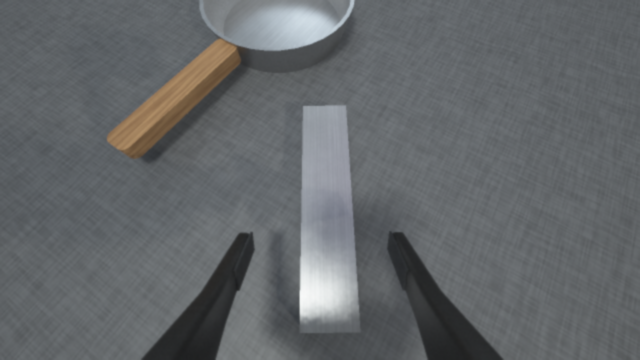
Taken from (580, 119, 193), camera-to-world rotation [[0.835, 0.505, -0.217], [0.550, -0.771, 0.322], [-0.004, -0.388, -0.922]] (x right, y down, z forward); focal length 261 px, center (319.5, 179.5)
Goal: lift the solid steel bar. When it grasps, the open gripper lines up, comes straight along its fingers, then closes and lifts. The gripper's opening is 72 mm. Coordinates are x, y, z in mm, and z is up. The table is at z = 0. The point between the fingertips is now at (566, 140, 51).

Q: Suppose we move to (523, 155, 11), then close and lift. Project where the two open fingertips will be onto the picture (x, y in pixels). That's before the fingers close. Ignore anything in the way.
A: (234, 199) and (332, 199)

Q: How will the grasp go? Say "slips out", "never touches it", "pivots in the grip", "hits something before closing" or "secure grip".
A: hits something before closing

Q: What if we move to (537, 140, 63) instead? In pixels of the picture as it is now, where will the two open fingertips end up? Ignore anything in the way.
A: (205, 205) and (343, 205)

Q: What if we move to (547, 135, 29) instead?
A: (234, 236) and (349, 235)

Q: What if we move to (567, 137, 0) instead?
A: (269, 256) and (370, 256)
